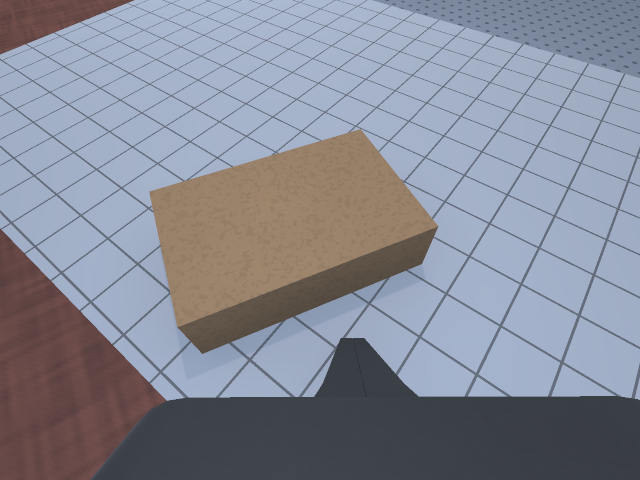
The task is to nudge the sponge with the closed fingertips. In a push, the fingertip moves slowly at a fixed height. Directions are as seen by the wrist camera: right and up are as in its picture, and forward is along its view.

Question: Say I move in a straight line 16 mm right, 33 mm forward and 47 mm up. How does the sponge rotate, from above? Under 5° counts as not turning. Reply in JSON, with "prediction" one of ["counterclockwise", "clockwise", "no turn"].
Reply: {"prediction": "counterclockwise"}
